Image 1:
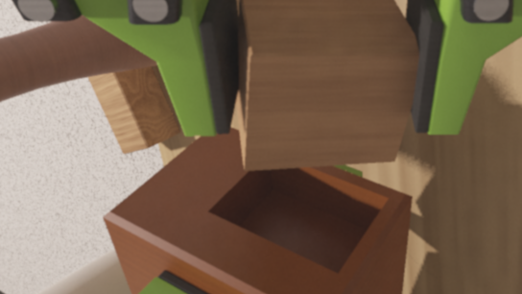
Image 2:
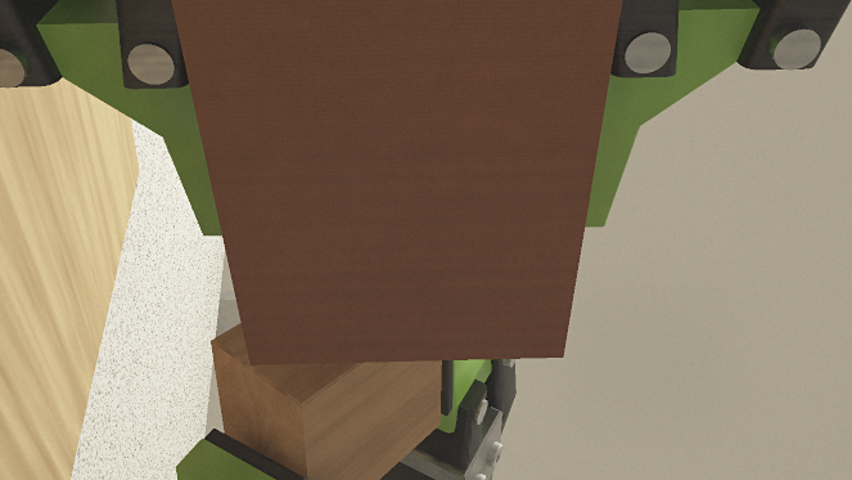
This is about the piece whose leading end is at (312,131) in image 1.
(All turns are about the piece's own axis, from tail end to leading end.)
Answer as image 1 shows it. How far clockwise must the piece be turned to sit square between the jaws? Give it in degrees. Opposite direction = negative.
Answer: 11
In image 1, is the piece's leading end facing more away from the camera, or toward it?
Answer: Away
